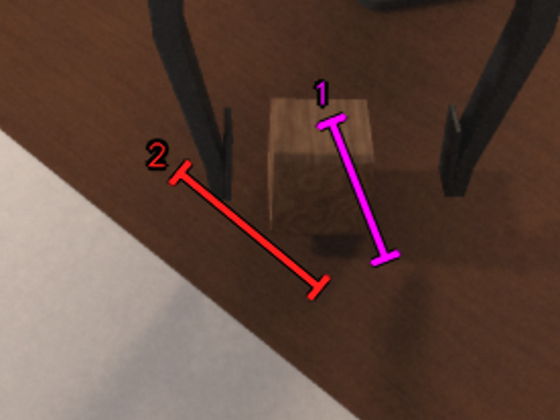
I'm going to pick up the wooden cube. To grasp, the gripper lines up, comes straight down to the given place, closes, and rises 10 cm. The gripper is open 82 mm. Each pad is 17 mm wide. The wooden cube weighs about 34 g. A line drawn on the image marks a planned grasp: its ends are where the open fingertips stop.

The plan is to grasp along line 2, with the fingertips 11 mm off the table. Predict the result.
The fingers miss it, and close on air.
